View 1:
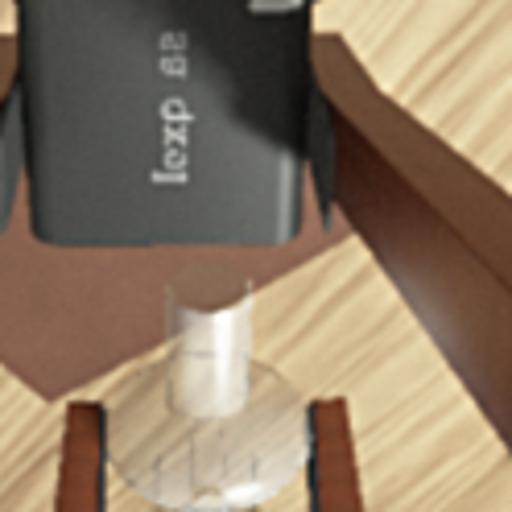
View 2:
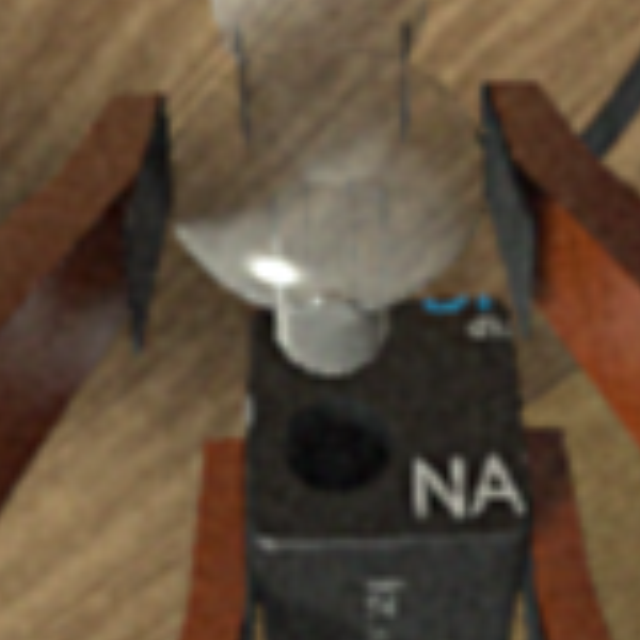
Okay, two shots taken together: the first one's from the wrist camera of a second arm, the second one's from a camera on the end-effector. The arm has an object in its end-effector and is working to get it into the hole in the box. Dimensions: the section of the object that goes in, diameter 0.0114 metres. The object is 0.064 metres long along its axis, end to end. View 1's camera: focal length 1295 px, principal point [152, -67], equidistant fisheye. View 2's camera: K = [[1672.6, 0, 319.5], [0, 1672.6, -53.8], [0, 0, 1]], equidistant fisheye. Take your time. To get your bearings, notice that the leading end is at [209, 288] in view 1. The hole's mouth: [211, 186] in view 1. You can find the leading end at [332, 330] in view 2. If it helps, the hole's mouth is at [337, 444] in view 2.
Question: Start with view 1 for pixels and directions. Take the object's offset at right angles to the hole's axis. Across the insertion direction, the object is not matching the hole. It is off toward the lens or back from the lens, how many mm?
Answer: Back from the lens, 3 mm.
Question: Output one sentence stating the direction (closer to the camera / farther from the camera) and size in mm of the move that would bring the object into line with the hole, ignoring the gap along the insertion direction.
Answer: Move it 3 mm closer to the camera.
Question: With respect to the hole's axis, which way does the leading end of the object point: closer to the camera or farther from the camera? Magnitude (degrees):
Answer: 0°
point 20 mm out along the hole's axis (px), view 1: [209, 307]
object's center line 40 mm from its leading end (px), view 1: [205, 486]
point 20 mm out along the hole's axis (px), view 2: [333, 350]
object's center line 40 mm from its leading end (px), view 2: [324, 81]
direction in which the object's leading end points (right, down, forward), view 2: [0.02, 0.73, 0.68]
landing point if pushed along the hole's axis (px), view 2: [336, 421]
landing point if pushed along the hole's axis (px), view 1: [211, 172]
